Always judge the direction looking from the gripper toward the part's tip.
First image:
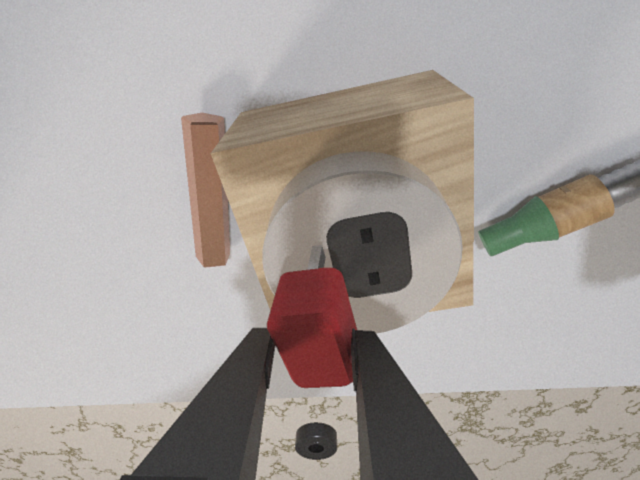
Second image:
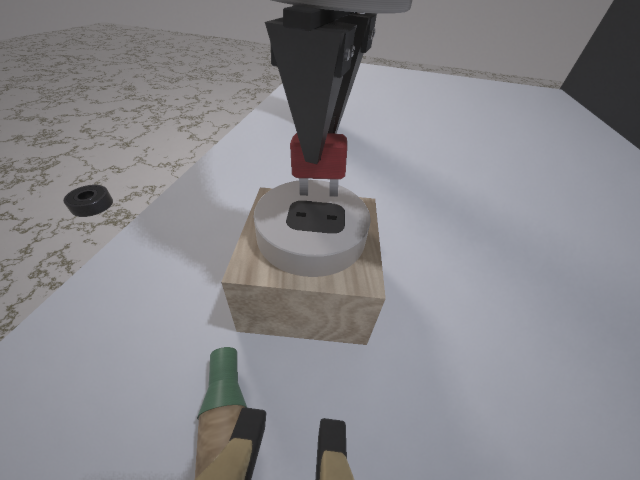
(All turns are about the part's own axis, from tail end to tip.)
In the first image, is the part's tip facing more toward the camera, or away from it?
away
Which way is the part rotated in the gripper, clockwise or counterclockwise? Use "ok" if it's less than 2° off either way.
counterclockwise
